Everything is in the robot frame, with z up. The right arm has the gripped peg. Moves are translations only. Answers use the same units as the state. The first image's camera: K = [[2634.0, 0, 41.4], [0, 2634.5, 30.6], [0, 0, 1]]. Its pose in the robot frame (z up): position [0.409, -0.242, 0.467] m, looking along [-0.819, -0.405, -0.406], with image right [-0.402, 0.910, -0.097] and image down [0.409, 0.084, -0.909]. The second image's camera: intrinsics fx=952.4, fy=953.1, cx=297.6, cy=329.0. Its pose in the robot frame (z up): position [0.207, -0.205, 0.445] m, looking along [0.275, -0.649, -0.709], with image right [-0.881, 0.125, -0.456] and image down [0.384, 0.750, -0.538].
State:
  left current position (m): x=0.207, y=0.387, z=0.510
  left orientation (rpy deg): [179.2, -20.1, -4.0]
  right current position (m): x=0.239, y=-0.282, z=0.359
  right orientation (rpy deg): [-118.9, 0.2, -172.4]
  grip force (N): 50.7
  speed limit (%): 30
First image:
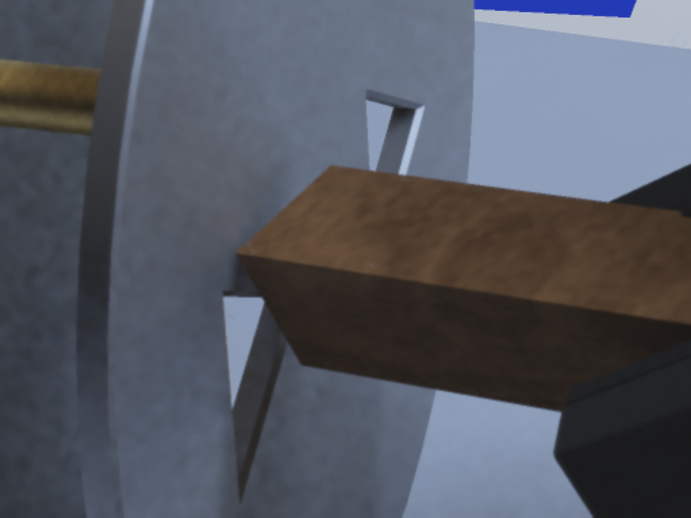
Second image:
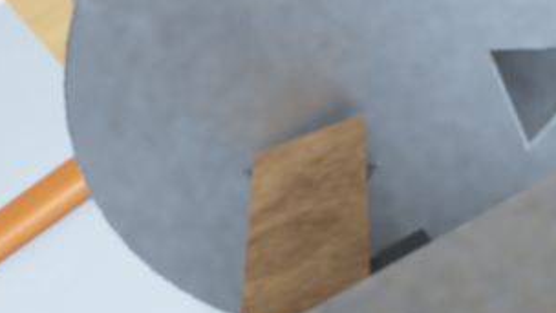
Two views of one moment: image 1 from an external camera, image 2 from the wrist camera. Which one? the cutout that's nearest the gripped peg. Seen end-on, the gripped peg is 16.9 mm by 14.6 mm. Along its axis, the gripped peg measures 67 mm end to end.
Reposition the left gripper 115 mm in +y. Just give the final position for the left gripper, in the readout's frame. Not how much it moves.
x=0.207, y=0.502, z=0.510
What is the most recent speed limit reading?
30%
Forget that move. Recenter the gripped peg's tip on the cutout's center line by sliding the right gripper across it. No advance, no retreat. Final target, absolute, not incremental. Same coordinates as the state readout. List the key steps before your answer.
Now at x=0.239, y=-0.282, z=0.359
Move by x=0.005, y=0.000, z=-0.007
x: 0.239 + 0.005 = 0.244
y: -0.282 + 0.000 = -0.282
z: 0.359 - 0.007 = 0.352
So: x=0.244, y=-0.282, z=0.352
